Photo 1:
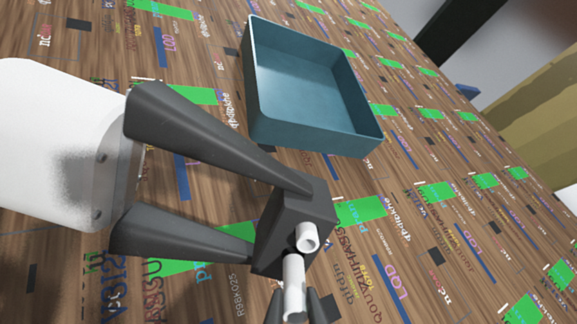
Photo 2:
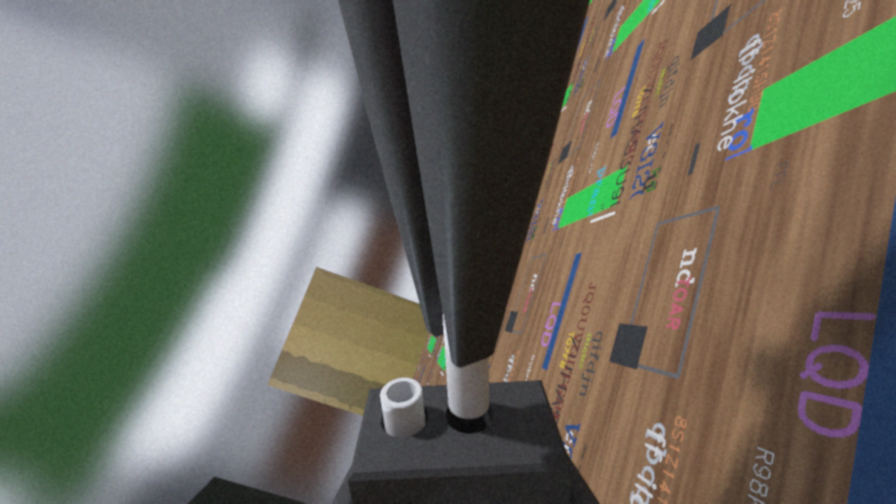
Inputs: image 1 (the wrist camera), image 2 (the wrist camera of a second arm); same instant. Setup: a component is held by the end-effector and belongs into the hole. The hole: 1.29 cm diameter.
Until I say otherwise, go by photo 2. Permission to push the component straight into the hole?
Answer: Yes. It's lined up and straight, so slide it straight in.
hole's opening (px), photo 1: [292, 255]
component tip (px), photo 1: [293, 261]
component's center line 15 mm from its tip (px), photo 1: [294, 287]
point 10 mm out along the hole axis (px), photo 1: [293, 270]
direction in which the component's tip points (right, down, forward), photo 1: [-0.02, -0.45, 0.90]
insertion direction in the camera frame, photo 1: [-0.02, -0.45, 0.90]
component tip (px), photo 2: [468, 402]
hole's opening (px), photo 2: [469, 414]
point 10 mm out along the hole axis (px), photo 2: [468, 385]
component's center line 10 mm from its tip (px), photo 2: [467, 372]
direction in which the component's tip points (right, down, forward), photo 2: [0.05, 0.92, 0.39]
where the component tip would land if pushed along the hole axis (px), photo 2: [469, 414]
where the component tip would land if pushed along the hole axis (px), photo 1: [292, 255]
